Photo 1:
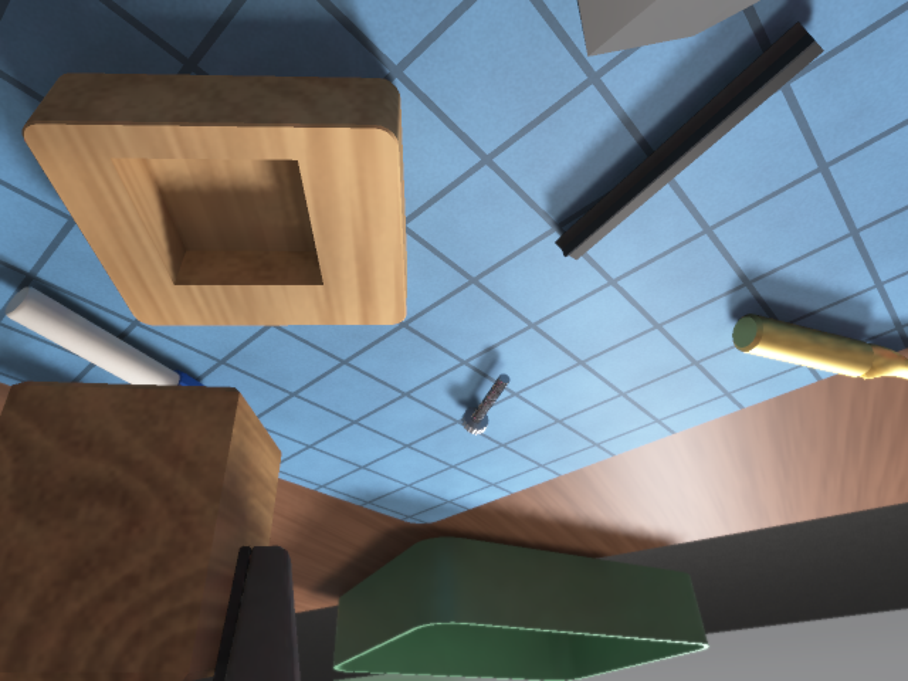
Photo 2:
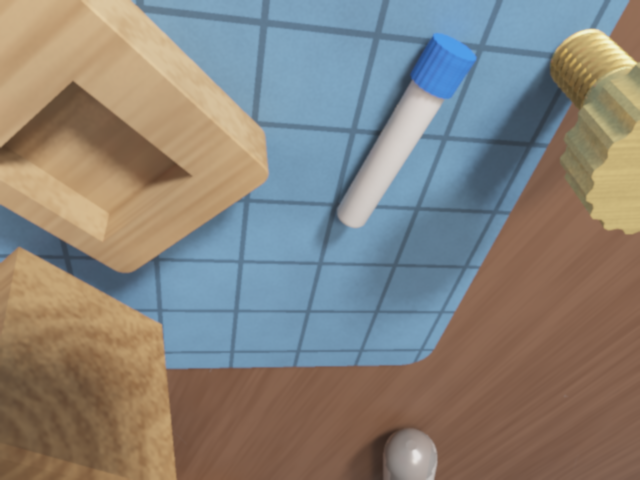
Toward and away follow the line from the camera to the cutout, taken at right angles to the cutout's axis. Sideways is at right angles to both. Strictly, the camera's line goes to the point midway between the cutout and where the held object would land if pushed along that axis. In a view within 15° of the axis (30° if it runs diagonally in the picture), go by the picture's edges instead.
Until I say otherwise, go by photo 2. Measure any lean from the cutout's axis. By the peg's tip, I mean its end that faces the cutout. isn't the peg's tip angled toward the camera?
no
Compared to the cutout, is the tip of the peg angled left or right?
Left.
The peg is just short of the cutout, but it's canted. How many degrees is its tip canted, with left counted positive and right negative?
+6°
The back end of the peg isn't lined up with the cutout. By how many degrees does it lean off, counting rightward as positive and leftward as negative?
+6°
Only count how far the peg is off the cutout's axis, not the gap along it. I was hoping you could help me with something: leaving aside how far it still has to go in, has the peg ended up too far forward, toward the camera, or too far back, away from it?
back
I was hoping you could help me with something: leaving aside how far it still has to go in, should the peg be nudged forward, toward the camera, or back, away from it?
forward
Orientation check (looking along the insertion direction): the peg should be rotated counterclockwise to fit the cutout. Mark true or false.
True
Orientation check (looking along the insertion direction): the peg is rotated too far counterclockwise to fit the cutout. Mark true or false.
False
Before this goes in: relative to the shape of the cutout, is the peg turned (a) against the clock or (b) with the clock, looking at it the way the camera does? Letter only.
b
